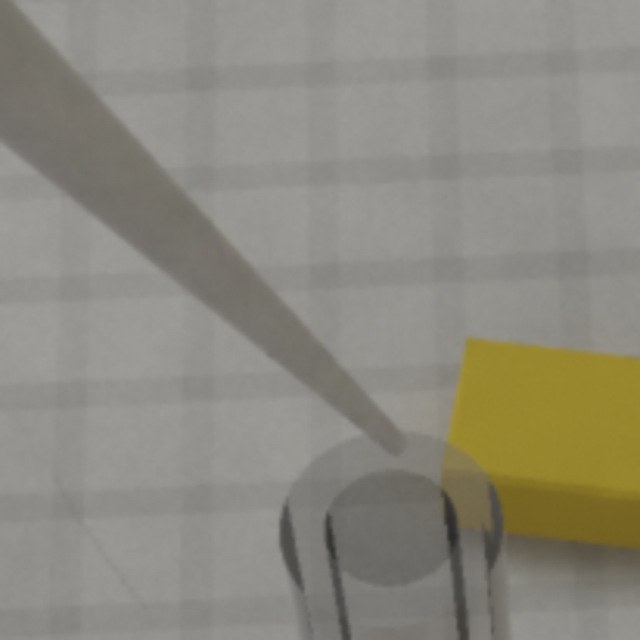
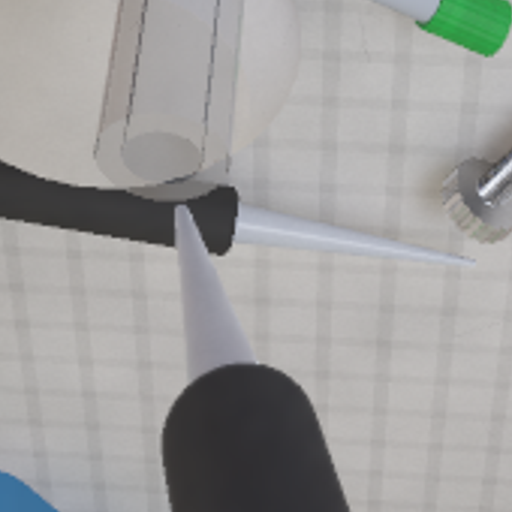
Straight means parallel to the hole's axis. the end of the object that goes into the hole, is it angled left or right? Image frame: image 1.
right
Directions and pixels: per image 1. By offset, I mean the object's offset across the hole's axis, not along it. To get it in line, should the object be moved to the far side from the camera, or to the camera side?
To the camera side, 2.5 mm.
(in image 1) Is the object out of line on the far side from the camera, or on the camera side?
On the far side from the camera, 2.5 mm.
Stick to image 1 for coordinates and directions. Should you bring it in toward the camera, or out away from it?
In toward the camera
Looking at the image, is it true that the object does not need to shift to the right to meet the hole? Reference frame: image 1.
Yes
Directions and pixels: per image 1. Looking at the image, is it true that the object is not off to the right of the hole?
No
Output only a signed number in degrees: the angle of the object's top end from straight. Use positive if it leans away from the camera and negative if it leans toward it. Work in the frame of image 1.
16
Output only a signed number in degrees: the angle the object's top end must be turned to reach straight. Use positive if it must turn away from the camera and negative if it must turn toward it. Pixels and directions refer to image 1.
-16
